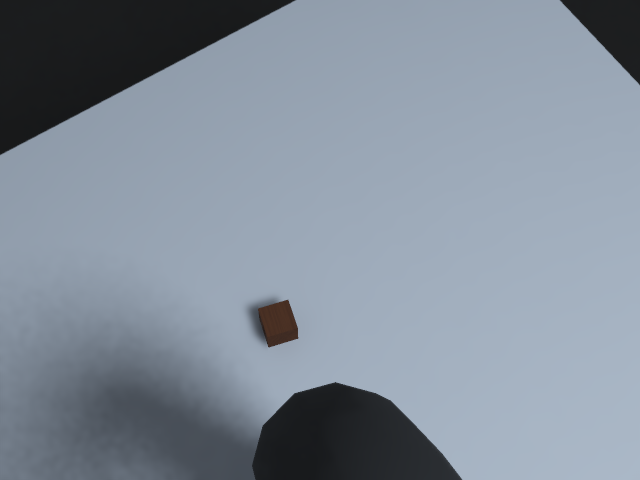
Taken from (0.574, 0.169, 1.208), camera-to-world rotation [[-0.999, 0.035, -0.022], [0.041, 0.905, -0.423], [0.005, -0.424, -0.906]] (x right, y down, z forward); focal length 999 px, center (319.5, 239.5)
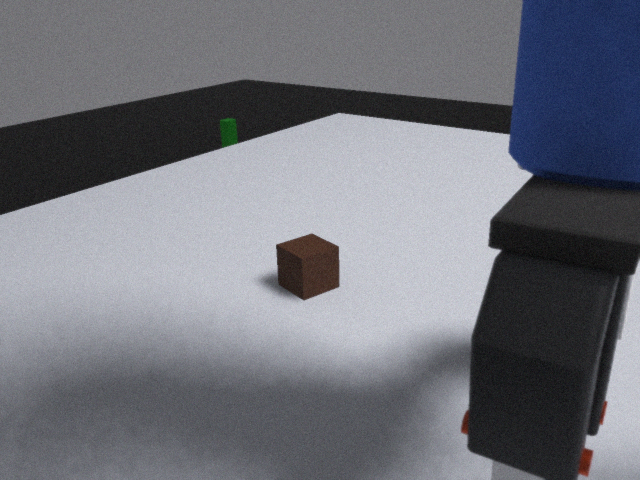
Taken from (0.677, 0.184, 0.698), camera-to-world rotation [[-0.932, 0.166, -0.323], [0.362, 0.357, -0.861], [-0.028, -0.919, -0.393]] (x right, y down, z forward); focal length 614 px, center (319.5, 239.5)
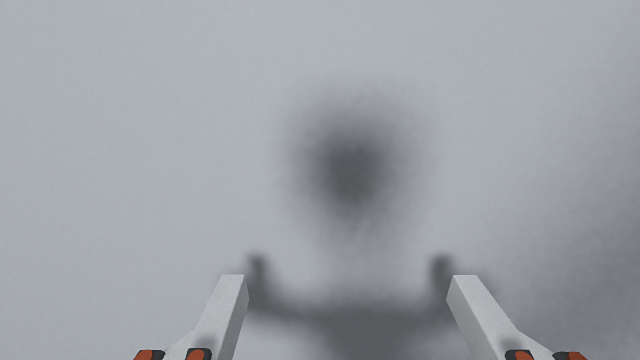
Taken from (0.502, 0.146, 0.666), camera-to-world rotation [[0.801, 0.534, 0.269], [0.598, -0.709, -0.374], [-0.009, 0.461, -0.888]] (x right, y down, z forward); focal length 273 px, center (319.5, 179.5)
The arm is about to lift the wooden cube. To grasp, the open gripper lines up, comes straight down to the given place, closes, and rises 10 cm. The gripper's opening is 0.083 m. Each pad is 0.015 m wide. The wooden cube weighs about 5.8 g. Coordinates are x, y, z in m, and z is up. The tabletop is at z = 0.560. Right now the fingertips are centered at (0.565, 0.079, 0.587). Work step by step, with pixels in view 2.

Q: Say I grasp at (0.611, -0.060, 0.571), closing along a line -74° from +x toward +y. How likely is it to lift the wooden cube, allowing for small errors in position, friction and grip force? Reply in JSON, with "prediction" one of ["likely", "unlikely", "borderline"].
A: Open fingertips: (223, 251) and (324, 314)
Their height above the table: 0.011 m
Way in: clear.
Between the pads: nothing. They close 0.005 m to the side of it.
Answer: {"prediction": "unlikely"}
